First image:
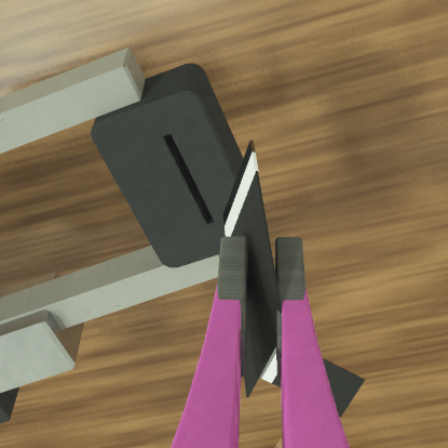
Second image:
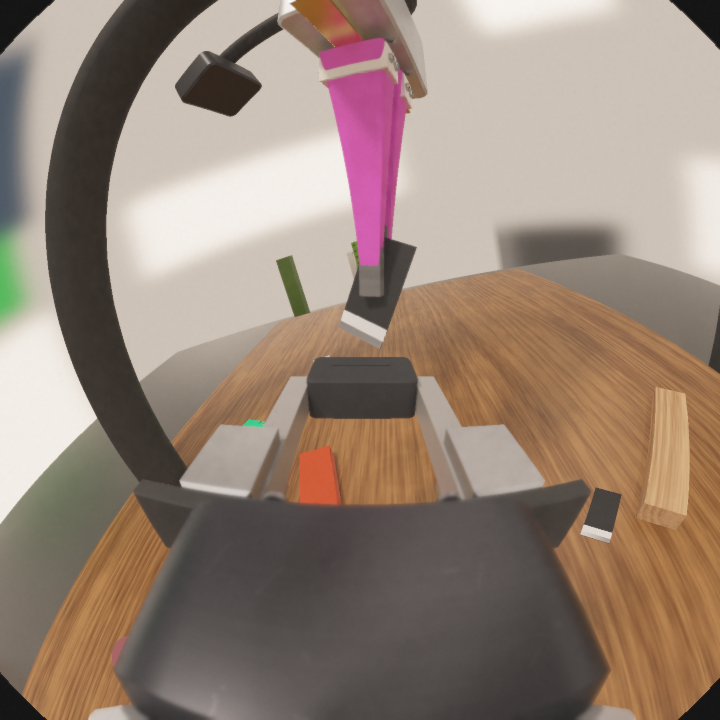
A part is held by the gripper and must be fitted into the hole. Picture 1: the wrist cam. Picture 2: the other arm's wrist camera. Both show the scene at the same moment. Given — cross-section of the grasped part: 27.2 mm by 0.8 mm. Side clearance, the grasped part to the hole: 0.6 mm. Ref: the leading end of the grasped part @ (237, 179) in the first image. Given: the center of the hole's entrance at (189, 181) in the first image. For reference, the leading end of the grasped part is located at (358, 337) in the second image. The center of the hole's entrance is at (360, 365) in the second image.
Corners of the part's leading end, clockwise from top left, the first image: (249, 141), (252, 141), (226, 214), (223, 214)
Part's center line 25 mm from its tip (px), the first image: (249, 260)
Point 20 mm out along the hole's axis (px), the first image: (184, 223)
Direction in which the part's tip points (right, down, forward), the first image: [-0.13, -0.76, 0.64]
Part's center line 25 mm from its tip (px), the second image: (374, 291)
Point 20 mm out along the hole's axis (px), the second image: (360, 324)
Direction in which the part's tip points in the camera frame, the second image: [-0.31, 0.88, 0.35]
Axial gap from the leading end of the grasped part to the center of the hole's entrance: 9.4 mm
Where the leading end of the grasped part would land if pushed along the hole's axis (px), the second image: (358, 355)
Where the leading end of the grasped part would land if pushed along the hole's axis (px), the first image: (237, 161)

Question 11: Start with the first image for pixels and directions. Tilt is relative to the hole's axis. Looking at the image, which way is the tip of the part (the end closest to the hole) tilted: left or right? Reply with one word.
left

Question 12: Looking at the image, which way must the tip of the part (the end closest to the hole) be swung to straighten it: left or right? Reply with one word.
right

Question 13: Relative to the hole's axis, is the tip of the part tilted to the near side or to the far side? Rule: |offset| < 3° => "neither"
Near side

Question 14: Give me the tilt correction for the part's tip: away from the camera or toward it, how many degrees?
Away from the camera, 16°

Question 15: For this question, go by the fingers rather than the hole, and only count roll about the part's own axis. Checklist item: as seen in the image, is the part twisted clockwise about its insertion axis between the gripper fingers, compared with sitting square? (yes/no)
Yes

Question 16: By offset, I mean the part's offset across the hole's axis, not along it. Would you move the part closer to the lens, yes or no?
No

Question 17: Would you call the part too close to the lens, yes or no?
Yes

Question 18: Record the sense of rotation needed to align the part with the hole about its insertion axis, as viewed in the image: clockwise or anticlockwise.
anticlockwise

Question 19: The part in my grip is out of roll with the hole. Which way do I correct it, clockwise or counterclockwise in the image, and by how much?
Counterclockwise, by 35°.

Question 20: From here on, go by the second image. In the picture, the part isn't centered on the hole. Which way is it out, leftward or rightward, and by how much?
Leftward, 0.9 mm
